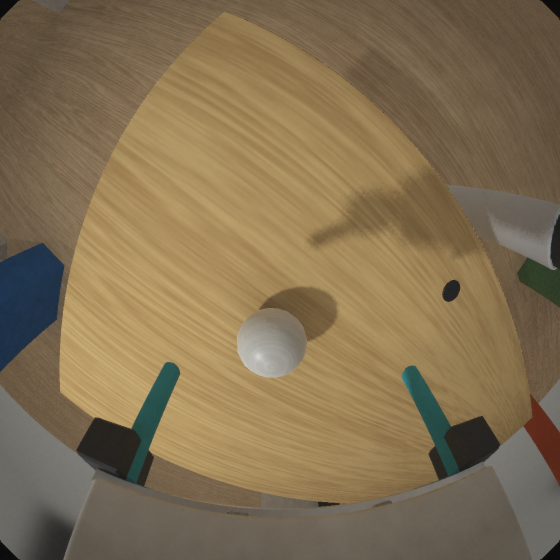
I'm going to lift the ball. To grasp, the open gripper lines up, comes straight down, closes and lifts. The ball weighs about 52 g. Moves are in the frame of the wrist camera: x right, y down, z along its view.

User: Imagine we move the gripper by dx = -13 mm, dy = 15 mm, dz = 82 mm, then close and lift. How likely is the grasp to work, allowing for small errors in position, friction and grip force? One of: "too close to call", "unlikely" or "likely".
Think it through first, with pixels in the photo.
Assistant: Open fingertips: (206, 349) and (337, 354)
Their height above the table: 31 mm
Way in: clear.
The fingers overlap it by 23 mm from their tips.
Width at the pads: 51 mm
Once gripped, the pads press on it about 20° from head-on.
Weight: about 52 g
Center of mass: (271, 342), 8 mm horizontally from the middle of where it's gripped
The pads can hold that.
Answer: likely
